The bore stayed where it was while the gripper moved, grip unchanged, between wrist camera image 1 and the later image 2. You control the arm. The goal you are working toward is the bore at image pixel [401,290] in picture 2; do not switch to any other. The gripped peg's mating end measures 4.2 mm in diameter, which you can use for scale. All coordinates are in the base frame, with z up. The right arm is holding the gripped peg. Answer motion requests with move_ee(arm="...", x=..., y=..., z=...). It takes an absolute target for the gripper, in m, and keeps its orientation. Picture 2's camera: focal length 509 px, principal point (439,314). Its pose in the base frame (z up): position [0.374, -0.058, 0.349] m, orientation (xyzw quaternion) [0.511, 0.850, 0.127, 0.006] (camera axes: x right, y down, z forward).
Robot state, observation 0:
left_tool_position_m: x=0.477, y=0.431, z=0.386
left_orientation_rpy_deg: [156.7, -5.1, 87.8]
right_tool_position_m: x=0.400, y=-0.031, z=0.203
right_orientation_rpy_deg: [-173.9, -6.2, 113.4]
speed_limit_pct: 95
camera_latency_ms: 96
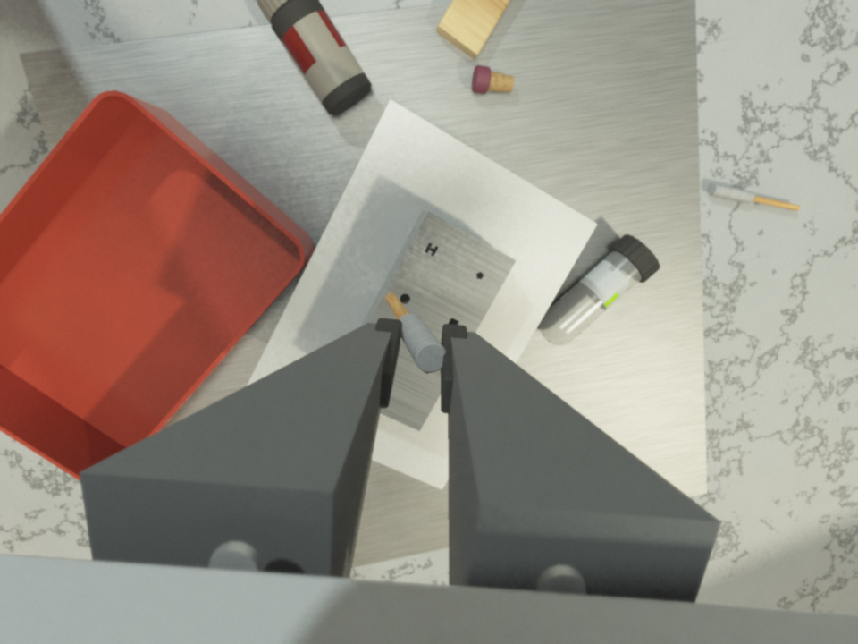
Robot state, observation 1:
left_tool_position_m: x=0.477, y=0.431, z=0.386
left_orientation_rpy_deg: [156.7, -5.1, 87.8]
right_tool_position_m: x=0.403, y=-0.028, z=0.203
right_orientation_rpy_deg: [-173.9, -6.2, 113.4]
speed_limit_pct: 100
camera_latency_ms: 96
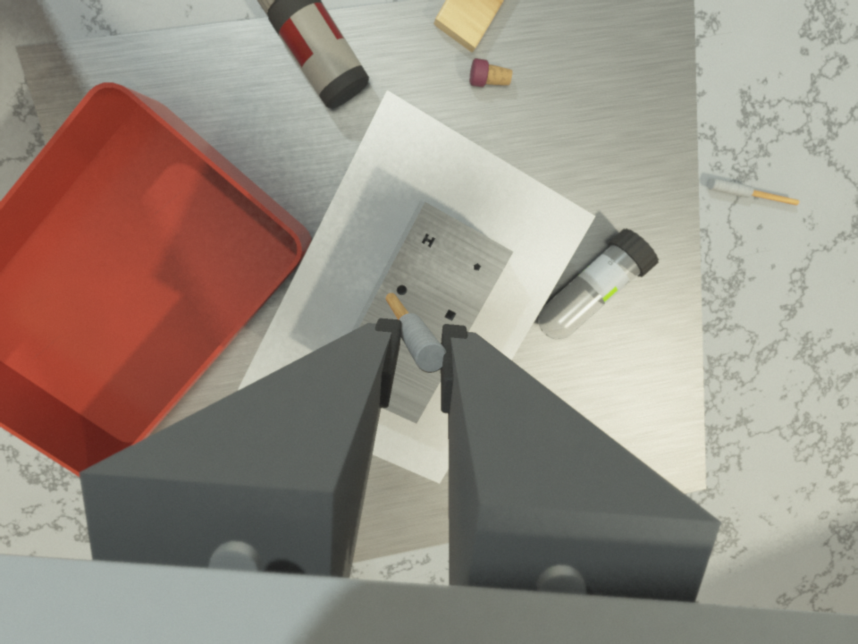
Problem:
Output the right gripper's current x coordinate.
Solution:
0.403 m

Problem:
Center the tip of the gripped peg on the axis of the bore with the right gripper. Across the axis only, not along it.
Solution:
move_ee(arm="right", x=0.403, y=-0.022, z=0.203)
